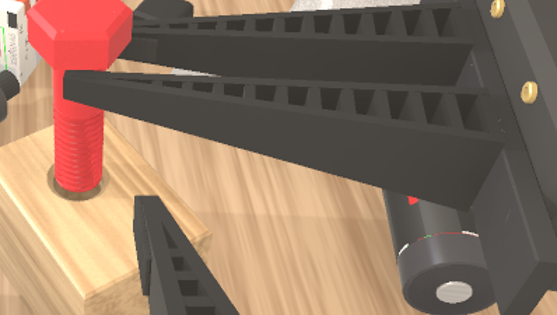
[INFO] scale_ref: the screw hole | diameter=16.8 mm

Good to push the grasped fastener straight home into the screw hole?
Yes. It's lined up and straight, so guide it straight in.
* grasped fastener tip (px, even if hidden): (78, 175)
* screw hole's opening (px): (78, 177)
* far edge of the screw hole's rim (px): (78, 159)
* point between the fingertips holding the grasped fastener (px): (70, 60)
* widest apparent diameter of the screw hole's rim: 51 px
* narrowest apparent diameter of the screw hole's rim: 38 px
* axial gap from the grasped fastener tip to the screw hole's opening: 1 mm
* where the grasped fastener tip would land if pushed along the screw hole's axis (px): (78, 177)
